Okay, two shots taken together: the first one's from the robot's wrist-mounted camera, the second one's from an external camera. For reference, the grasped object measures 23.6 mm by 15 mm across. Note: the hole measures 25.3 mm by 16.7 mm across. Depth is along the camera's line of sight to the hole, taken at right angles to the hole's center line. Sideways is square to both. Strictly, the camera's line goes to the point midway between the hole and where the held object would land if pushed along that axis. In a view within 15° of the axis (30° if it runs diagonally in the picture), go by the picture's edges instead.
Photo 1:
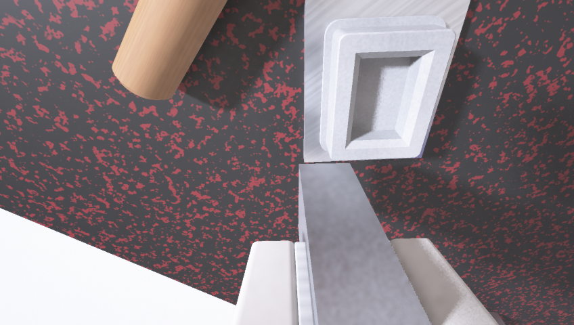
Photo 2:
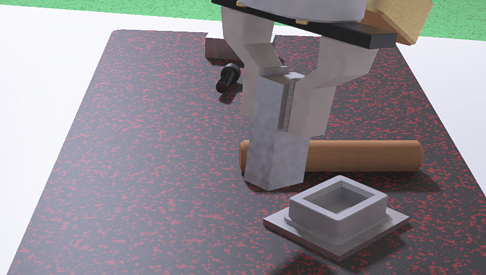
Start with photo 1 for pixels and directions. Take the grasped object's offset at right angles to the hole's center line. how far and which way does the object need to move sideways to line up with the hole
27.5 mm right
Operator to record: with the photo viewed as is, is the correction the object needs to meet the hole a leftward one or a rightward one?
Rightward
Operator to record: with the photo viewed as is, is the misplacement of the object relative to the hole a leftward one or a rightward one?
Leftward
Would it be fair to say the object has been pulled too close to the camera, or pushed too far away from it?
pushed
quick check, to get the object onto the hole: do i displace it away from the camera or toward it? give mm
toward the camera, 15.8 mm
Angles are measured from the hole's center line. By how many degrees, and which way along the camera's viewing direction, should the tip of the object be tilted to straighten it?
7° toward the camera
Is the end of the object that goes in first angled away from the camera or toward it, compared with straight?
away
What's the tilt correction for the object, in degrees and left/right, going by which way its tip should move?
3° right
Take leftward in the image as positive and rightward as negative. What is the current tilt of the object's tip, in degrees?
3°
